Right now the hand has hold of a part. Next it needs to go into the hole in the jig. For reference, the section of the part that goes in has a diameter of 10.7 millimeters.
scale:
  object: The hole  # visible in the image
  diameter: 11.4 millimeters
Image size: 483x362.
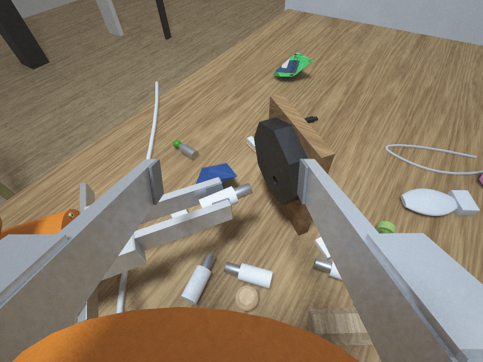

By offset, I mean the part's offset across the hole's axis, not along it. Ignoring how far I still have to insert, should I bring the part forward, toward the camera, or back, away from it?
I should bring it back.
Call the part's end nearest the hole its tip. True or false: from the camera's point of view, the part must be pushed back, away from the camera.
True
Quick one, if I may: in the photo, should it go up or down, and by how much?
Down, 1.9 mm
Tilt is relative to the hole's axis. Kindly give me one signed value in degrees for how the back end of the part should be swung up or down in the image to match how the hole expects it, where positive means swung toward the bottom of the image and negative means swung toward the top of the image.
-4°
